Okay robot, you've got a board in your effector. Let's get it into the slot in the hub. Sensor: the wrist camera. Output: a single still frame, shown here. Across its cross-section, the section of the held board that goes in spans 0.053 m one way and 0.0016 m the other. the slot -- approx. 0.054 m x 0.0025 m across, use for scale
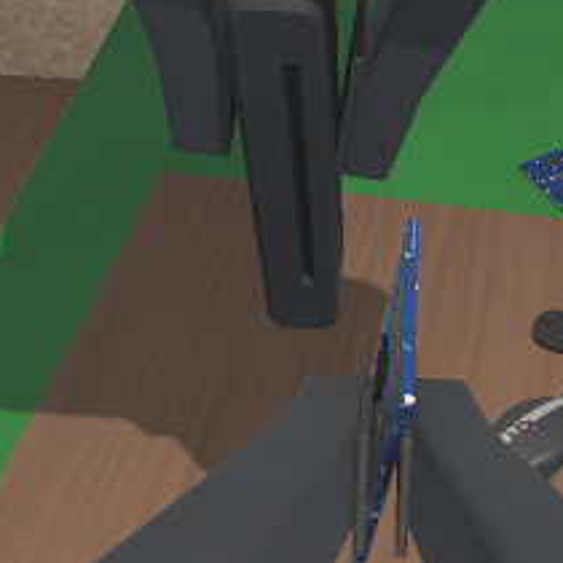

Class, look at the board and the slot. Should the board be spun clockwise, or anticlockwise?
anticlockwise

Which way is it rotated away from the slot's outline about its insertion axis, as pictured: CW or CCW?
CW

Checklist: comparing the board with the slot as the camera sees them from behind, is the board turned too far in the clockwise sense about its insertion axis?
Yes

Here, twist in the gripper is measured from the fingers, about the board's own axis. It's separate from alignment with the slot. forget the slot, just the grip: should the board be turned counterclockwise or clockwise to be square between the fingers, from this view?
counterclockwise

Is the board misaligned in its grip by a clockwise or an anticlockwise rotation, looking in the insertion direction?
Clockwise

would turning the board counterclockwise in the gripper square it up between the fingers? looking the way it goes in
yes

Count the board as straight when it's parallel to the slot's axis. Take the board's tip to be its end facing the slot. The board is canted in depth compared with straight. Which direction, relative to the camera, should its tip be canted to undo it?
Toward the camera

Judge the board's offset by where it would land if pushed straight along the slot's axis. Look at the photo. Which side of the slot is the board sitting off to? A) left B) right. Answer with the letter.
B

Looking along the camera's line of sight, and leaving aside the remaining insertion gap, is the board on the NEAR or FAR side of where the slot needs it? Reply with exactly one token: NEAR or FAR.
FAR

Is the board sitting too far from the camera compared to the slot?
Yes
